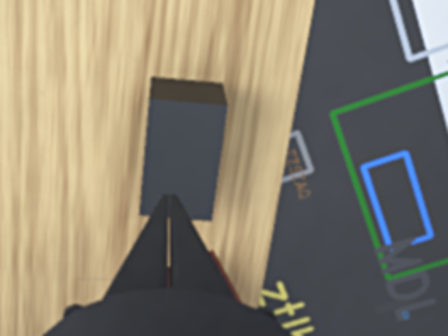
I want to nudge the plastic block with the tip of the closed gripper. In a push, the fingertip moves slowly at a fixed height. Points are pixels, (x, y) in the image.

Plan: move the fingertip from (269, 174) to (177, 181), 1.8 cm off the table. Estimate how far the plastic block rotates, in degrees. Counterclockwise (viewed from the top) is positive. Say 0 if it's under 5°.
-30
